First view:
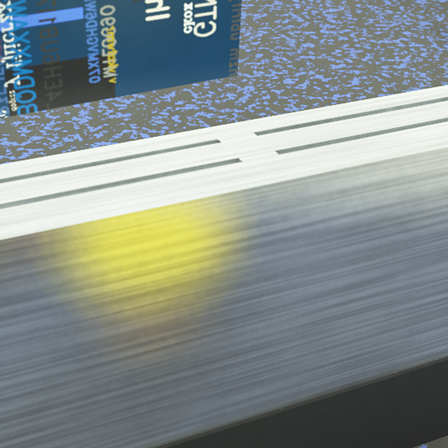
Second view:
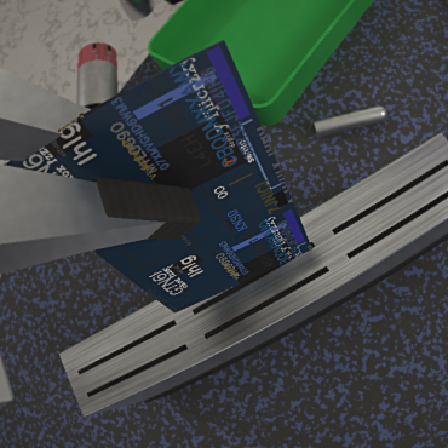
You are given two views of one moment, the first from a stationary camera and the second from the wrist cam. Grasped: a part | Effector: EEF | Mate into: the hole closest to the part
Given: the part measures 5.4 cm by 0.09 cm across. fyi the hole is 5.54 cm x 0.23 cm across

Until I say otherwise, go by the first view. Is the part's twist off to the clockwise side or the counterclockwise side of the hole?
clockwise

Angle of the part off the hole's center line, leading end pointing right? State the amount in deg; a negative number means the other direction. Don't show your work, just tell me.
-1

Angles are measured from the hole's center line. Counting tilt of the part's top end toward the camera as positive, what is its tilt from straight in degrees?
17°

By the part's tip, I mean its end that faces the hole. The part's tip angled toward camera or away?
away

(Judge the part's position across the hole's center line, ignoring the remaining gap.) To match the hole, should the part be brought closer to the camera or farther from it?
Closer

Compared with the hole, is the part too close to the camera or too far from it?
Too far
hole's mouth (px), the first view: x=118, y=183
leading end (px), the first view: x=110, y=97
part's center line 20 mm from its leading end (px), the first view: x=106, y=14
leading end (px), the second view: x=241, y=281
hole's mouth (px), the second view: x=252, y=279
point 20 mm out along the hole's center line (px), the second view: x=238, y=273
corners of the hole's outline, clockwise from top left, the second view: x=192, y=309, x=312, y=241, x=314, y=246, x=194, y=314
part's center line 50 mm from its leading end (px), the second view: x=178, y=204
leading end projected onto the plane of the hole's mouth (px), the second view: x=254, y=286
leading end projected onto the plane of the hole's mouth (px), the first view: x=116, y=177

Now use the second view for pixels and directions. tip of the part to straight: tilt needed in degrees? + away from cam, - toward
+11°
